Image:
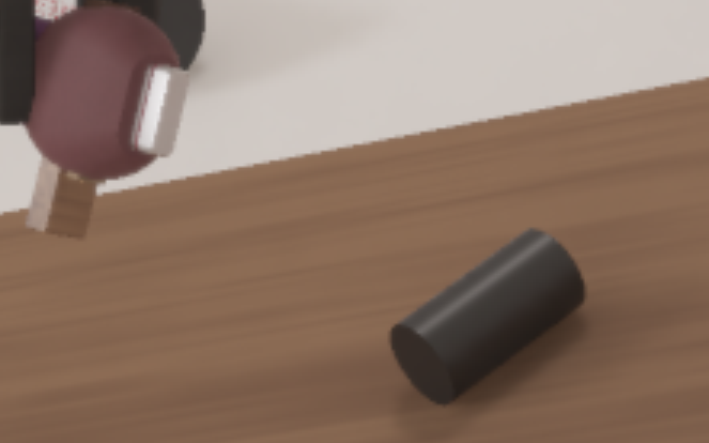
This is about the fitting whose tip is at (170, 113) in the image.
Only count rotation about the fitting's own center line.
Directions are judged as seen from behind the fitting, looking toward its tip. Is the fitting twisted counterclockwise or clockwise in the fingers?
counterclockwise
